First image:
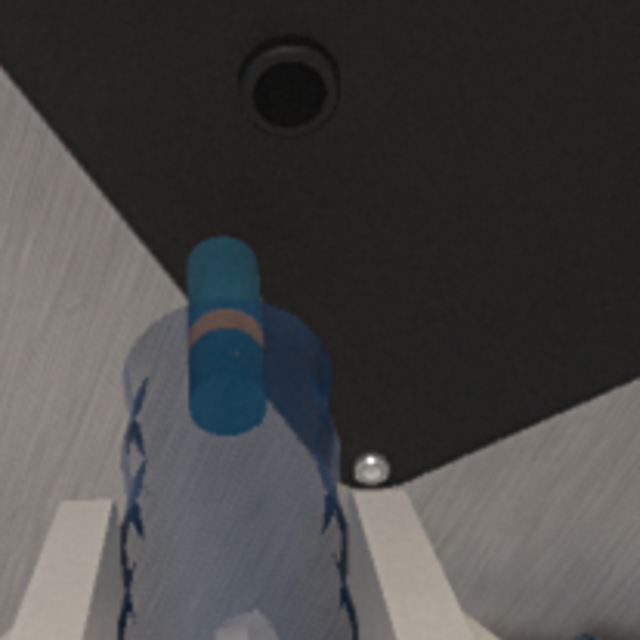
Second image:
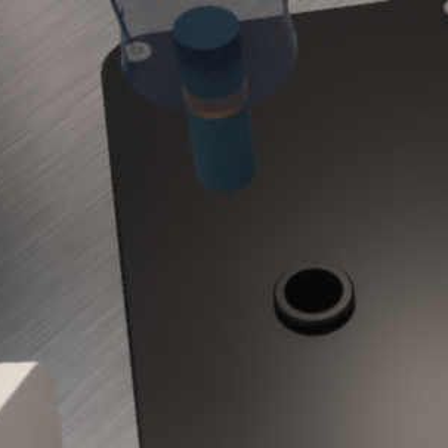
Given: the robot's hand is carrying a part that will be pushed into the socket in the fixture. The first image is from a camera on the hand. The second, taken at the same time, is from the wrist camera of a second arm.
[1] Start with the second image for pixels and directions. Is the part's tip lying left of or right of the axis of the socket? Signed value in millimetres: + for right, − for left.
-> -8.3
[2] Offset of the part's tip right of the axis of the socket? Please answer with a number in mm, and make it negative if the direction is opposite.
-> -8.3
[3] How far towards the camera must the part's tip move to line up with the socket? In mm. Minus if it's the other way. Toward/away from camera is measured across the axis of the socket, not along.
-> -0.4
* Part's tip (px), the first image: (222, 265)
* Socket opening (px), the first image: (289, 95)
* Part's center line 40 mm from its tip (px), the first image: (235, 592)
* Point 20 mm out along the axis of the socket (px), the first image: (301, 213)
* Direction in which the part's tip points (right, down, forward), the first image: [-0.03, -0.72, 0.70]
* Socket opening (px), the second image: (313, 290)
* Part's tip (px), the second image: (226, 171)
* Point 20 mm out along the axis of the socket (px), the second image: (303, 172)
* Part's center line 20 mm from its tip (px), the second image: (205, 22)
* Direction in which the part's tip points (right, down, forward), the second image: [0.02, 0.58, 0.81]
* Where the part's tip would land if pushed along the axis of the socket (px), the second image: (245, 300)
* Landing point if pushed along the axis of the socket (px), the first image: (217, 134)
